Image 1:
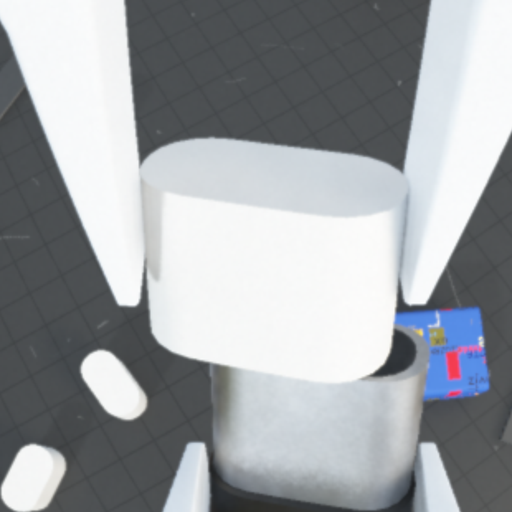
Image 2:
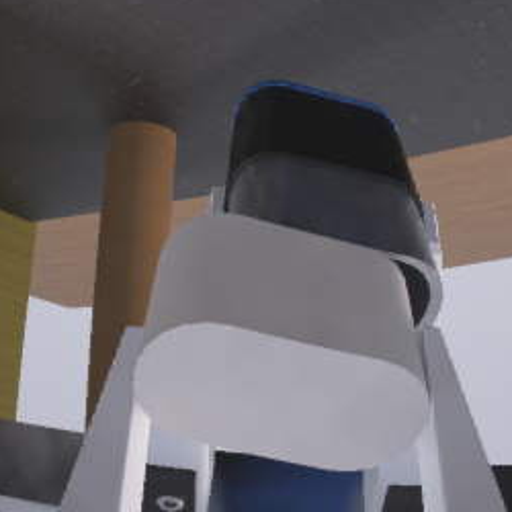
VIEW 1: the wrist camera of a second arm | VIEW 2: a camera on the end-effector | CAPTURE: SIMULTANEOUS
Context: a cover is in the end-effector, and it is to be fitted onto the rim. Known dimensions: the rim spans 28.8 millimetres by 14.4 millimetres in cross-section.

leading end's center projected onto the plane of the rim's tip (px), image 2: (282, 281)
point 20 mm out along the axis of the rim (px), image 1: (327, 201)
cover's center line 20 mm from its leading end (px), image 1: (271, 195)
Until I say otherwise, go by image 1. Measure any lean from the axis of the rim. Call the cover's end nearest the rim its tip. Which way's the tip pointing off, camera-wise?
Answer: Away from the camera.
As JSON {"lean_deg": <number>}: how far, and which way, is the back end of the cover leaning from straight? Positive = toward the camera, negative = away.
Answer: {"lean_deg": 4}
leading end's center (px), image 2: (282, 284)
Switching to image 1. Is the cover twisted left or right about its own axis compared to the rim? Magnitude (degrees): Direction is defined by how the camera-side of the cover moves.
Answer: left, 1°
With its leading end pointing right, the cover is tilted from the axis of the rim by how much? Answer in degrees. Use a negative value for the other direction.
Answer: 0
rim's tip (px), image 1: (319, 342)
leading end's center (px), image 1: (269, 331)
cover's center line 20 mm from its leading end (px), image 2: (282, 386)
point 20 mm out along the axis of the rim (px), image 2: (344, 380)
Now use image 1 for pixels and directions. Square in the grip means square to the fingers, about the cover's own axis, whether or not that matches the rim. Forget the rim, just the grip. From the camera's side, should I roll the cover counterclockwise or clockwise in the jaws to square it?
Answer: counterclockwise
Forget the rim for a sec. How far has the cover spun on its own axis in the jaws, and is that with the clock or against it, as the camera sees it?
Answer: 17 degrees with the clock
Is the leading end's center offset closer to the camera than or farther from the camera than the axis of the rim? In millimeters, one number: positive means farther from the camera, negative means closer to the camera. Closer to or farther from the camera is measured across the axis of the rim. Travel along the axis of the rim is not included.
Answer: 0.9
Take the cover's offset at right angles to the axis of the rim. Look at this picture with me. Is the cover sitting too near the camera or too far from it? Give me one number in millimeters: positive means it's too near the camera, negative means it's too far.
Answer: -0.9 mm
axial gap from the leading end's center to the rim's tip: 0.8 mm
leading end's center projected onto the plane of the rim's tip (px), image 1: (269, 336)
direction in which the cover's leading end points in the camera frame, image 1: [-0.04, 0.94, 0.35]
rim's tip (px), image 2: (333, 290)
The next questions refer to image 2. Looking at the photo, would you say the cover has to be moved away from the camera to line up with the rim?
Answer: Yes
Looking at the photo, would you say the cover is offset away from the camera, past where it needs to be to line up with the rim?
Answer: No
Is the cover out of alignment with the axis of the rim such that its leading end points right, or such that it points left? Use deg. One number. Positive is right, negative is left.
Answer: 1
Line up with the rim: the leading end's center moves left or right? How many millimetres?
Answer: right, 6.4 mm
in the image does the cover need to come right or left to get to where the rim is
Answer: right
